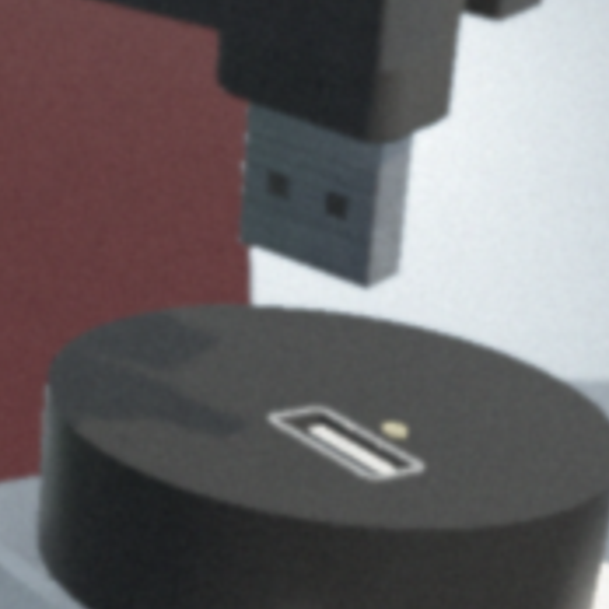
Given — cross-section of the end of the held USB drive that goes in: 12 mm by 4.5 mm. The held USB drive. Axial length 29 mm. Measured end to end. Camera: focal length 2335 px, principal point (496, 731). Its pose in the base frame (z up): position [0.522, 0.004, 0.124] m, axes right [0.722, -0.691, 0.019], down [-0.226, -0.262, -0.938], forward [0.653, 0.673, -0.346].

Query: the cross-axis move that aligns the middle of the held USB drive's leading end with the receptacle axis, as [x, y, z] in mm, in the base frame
[4.9, -0.3, -0.1]
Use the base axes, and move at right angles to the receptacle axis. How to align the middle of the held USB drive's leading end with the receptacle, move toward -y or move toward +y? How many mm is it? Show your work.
Move to the right ≈ 3.8 mm, along [0.74, -0.66, -0.13]
Move further from the camera ≈ 3.0 mm, along [0.67, 0.73, 0.15]
y: 3.8 × -0.66 + 3.0 × 0.73 = -0.3 mm
=> -y, 0.3 mm
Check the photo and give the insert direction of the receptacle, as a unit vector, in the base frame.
[0.00, 0.20, -0.98]
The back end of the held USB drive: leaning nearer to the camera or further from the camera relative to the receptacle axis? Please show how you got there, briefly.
Tip at (318, 259)
10 mm back along its center line: (330, 131)
If it were straight, that would be at (335, 128)
The difference has a component of 3.2 px nearer to the camera
At about 3.55 px/mm, that's 3.2 / 3.55 = 0.9 mm
Its back end leans asin(0.9 / 10) = 5° that way, so its tip points further from the camera
=> Nearer
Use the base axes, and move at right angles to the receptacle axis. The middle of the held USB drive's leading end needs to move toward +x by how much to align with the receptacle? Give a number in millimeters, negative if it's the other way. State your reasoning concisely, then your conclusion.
Move to the right ≈ 3.8 mm, along [0.74, -0.66, -0.13]
Move further from the camera ≈ 3.0 mm, along [0.67, 0.73, 0.15]
x: 3.8 × 0.74 + 3.0 × 0.67 = 4.8 mm
=> +4.8
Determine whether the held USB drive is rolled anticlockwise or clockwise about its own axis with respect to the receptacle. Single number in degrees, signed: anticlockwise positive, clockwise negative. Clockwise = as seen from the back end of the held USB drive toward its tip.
+16
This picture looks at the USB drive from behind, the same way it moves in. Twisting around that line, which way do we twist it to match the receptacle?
Clockwise.
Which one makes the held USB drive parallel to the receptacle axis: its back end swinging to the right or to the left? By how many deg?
Right, 2°
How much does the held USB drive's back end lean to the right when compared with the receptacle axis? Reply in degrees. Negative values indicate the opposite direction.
-2
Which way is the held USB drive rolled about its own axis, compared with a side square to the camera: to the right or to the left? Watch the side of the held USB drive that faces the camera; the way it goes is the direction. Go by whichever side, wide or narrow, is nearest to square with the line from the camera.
Left
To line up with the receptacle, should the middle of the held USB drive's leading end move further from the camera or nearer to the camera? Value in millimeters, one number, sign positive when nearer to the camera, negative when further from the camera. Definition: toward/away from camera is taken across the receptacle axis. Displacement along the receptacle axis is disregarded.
-3.0
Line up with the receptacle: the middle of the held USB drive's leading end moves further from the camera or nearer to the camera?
Further
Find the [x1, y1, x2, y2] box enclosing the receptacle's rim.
[274, 410, 417, 476]
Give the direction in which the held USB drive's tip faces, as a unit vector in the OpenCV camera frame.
[-0.12, 0.82, 0.55]
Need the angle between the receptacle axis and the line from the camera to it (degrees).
68°
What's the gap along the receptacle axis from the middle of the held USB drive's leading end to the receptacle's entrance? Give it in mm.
15.5 mm
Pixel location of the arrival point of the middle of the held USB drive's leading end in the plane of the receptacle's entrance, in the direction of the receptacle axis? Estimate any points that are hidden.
(295, 450)
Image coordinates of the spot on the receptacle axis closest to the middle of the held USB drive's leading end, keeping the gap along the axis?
(370, 255)
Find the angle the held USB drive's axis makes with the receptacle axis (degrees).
6°
